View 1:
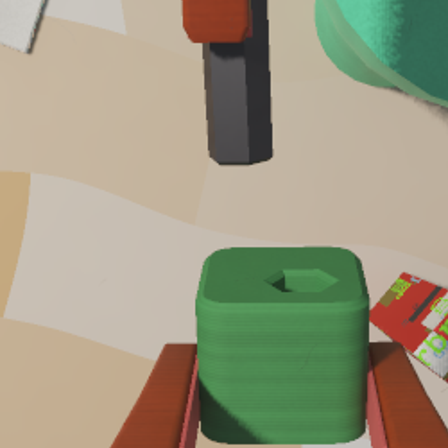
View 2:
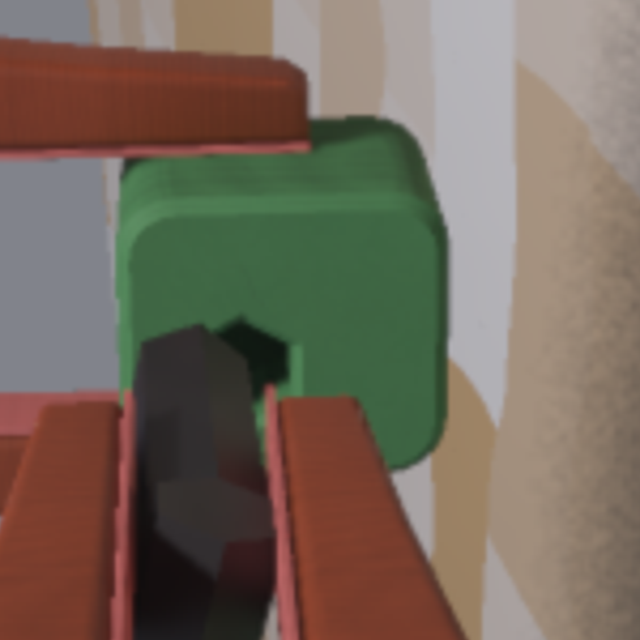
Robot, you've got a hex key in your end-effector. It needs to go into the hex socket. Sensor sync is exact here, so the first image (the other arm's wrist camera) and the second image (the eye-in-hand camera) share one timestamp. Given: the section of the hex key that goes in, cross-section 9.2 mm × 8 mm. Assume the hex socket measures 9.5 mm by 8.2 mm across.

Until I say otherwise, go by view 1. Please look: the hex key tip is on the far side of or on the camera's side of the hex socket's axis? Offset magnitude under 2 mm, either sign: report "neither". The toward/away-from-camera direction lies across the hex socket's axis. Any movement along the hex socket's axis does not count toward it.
Camera's side
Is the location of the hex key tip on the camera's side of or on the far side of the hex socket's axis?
Camera's side
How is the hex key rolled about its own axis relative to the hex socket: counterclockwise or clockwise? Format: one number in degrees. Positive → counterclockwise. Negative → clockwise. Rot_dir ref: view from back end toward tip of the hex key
-13.2
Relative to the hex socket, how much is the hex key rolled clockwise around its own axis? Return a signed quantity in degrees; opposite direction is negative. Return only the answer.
13.2
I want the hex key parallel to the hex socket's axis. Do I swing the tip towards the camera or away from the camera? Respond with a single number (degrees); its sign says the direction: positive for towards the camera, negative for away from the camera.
-1.7
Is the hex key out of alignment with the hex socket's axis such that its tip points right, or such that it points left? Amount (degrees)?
1.5° right
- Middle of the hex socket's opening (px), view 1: (301,280)
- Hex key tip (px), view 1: (240,160)
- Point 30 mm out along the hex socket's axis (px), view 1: (301,74)
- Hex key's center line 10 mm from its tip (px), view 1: (237,86)
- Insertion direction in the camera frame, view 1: [0.02, 0.92, 0.39]
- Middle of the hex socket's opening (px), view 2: (243,376)
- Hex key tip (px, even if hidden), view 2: (187,376)
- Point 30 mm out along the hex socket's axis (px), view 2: (254,541)
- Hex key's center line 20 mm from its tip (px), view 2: (198,487)
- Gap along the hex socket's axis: 19 mm
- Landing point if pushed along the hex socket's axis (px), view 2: (186,283)
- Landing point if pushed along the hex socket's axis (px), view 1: (243,291)
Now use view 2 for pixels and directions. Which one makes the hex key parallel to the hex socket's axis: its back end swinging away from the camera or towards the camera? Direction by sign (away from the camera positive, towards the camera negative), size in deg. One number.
1.5
